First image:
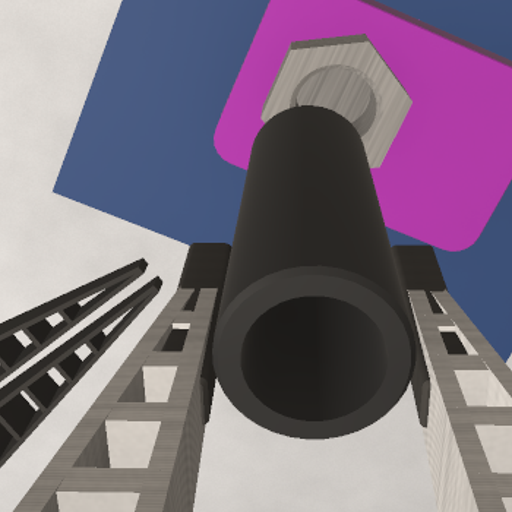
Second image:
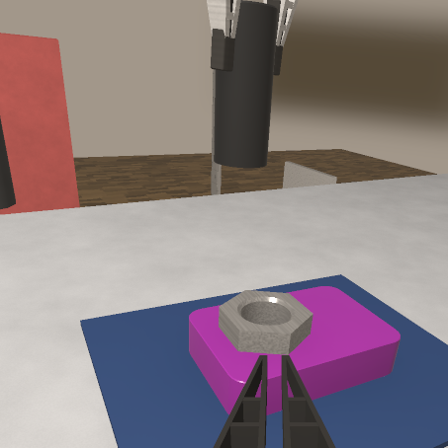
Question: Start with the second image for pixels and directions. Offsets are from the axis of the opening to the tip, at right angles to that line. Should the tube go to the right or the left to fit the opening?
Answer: It should go to the right.

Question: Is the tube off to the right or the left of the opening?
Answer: It's off to the left.
